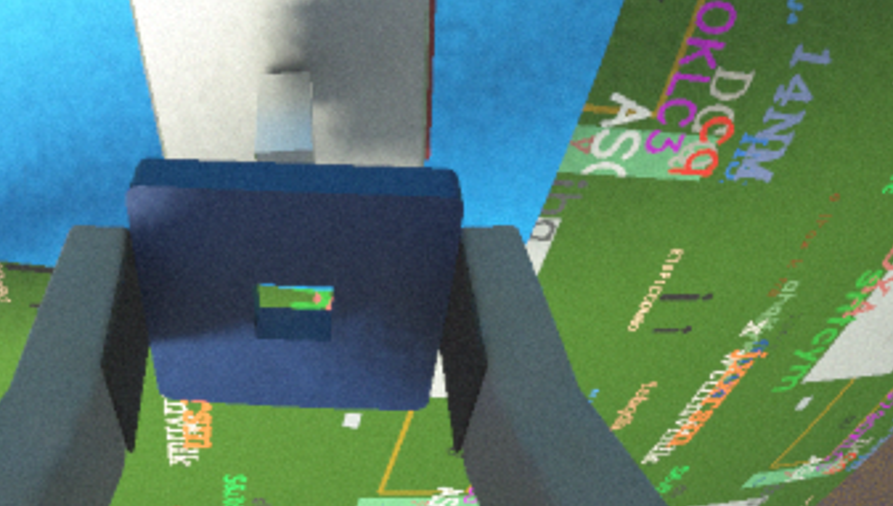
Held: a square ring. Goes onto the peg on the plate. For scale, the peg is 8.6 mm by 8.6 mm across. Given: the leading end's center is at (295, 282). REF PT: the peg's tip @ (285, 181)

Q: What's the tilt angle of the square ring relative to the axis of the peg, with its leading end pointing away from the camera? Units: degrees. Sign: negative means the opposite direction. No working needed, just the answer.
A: +5
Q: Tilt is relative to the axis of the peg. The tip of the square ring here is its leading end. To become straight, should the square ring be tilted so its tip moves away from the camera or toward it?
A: It should be tilted so its tip moves toward the camera.
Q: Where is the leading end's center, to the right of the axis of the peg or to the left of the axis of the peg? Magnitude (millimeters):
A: 1.5 mm right
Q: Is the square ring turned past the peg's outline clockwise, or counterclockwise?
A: clockwise
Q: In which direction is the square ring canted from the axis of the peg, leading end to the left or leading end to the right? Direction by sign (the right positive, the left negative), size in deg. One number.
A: +3
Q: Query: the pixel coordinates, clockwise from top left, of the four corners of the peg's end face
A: (267, 169), (300, 167), (302, 192), (270, 193)
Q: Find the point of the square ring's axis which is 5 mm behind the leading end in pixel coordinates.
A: (293, 309)
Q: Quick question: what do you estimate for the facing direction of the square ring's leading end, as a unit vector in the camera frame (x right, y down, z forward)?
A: [0.06, -0.57, 0.82]
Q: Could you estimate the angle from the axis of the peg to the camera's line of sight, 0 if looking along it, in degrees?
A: 42
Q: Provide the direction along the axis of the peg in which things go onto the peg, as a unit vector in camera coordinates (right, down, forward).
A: [0.00, -0.64, 0.77]
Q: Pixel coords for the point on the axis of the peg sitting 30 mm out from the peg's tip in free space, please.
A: (283, 344)
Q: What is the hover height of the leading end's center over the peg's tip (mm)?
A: 20.0
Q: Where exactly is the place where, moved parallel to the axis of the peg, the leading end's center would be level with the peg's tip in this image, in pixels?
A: (295, 180)
